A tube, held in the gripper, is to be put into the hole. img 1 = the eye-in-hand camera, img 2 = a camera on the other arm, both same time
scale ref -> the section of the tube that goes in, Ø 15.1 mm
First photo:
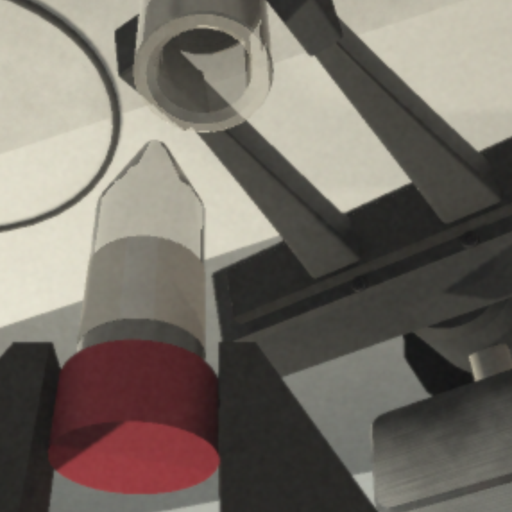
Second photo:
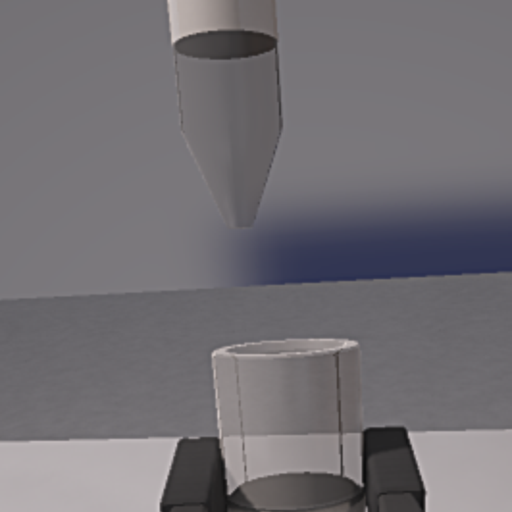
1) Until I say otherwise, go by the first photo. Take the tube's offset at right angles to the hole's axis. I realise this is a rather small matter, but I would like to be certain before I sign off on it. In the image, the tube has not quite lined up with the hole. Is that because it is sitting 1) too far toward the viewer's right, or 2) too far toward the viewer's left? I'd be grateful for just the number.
2
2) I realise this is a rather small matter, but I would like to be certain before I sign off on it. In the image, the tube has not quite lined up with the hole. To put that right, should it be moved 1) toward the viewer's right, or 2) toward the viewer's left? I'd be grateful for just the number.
1
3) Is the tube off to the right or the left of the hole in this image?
The left
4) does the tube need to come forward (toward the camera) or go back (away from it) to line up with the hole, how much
forward, 1 mm
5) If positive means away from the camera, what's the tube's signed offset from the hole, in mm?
+1 mm
